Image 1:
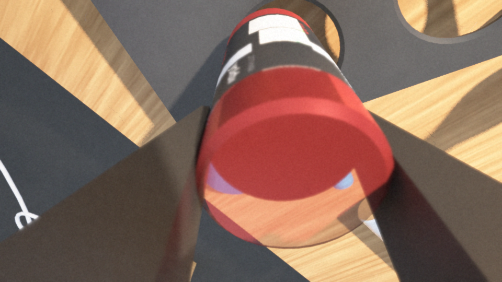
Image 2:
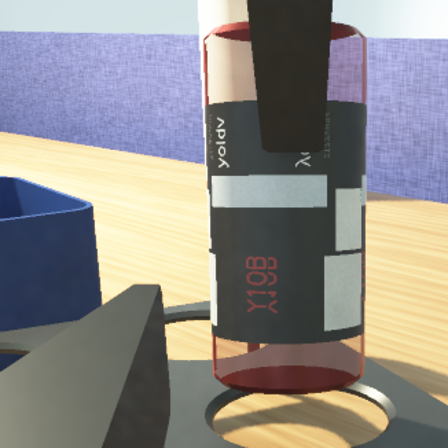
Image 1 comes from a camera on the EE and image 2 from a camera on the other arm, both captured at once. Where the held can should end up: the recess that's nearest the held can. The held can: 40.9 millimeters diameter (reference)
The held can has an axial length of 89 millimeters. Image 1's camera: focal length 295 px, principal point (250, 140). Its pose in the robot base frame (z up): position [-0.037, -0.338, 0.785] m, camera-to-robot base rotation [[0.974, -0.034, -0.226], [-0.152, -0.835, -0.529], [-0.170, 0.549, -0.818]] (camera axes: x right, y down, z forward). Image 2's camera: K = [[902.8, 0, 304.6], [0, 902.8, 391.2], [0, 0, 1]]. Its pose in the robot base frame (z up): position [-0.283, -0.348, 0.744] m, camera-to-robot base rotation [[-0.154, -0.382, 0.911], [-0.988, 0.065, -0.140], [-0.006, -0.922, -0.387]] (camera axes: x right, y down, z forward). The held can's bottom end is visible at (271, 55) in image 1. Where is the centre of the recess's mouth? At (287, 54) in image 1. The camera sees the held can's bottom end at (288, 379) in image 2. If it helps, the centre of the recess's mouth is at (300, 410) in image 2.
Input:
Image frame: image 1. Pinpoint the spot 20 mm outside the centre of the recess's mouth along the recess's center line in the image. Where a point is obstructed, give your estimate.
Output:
(284, 68)

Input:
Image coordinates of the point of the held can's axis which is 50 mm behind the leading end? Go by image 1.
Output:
(279, 106)

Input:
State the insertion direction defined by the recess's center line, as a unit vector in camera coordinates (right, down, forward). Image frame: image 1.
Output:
[0.17, -0.55, 0.82]

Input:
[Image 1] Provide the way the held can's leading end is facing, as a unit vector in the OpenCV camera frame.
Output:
[0.00, -0.56, 0.83]

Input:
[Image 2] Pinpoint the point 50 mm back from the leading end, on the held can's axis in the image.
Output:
(286, 190)

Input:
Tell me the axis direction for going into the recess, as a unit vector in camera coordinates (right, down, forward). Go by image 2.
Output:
[0.01, 0.92, 0.39]

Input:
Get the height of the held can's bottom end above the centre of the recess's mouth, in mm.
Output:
12.4 mm

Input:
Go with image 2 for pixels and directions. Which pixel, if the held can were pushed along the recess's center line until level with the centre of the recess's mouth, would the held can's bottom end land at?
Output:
(289, 420)

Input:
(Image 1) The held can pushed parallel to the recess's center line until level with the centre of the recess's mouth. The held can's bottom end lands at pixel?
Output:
(274, 47)

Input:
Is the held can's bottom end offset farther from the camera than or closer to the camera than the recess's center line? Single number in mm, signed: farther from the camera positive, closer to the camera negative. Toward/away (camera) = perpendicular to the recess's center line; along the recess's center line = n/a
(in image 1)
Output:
-1.4

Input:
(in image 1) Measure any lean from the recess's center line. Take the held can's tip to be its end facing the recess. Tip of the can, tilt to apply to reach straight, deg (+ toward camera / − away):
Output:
2°

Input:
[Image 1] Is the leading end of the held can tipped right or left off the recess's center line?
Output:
Left

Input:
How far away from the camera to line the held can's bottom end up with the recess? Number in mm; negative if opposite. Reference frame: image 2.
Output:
6.6

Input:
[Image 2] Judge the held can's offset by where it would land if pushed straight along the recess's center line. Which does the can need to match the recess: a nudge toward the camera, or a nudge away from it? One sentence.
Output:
It needs a nudge away from the camera.
